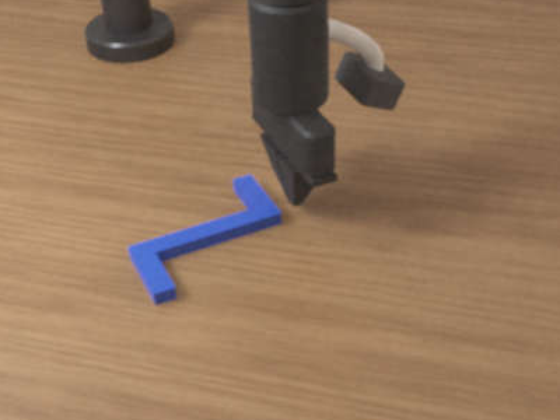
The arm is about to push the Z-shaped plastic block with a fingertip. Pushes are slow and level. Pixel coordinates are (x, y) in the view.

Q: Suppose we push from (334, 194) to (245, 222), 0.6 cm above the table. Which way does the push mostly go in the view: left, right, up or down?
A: left

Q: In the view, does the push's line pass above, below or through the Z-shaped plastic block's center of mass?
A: Through it

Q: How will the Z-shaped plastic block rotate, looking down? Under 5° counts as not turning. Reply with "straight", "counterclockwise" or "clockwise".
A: straight
